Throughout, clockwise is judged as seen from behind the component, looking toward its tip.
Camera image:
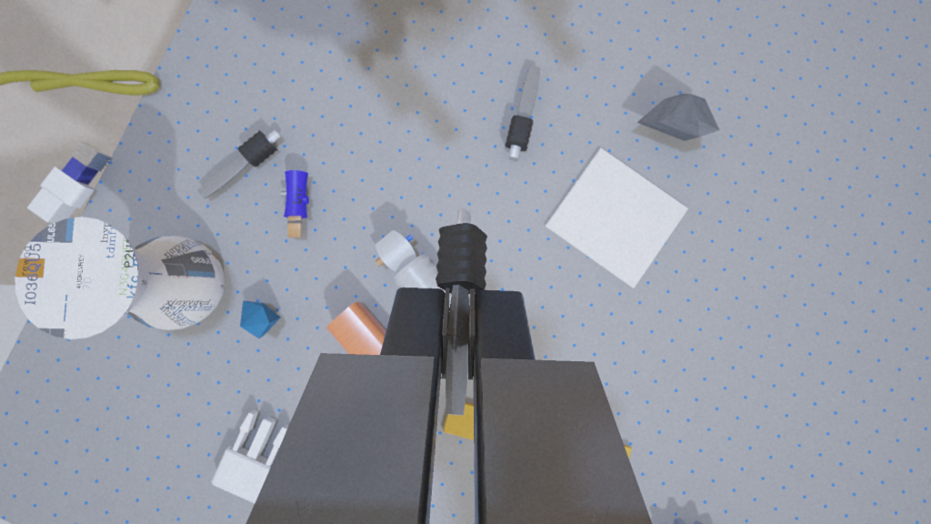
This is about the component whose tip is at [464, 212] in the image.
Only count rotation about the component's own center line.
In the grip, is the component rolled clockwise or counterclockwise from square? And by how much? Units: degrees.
Counterclockwise, 28°
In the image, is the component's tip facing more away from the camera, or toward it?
Away
